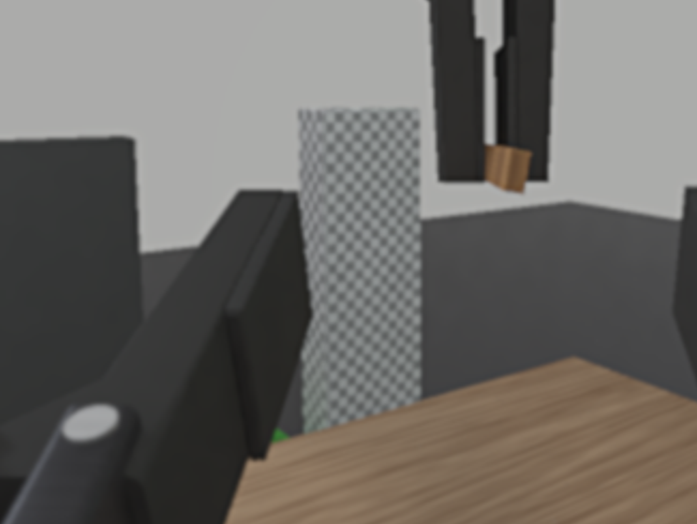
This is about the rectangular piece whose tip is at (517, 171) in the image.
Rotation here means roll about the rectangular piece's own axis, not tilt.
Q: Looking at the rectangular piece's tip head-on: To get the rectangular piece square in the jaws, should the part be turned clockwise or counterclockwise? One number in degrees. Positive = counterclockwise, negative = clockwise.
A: 9
